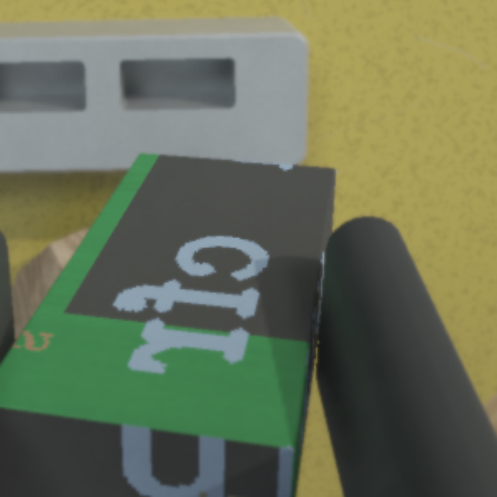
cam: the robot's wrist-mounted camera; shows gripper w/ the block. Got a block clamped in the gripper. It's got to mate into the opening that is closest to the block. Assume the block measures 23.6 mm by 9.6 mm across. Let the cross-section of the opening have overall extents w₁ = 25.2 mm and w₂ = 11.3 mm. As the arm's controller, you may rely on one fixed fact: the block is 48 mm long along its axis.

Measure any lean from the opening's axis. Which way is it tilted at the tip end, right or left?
right
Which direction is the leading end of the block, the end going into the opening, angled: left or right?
right
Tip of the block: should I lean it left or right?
Left.
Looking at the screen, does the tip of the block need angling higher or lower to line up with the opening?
Lower
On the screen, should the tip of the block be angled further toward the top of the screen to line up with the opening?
No
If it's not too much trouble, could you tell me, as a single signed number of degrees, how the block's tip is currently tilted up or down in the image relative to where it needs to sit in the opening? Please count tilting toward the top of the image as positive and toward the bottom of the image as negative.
+8°
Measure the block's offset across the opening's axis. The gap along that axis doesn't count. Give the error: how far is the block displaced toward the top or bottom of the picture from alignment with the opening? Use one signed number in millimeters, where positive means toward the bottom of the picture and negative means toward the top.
-3 mm
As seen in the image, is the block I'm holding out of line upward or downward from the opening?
upward
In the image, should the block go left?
Yes
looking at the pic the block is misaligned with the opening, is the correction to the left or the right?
to the left
